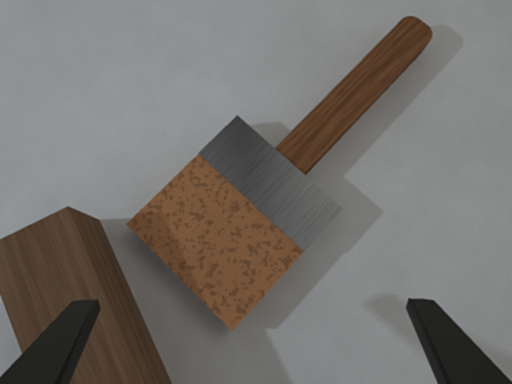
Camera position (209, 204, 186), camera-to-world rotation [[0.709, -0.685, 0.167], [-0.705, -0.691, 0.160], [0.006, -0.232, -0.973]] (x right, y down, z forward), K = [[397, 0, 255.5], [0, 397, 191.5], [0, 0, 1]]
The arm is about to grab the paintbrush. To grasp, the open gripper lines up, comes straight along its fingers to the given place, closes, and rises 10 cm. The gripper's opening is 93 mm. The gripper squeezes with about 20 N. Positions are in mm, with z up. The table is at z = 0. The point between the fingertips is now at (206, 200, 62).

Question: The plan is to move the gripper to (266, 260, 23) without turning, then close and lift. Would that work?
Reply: No.
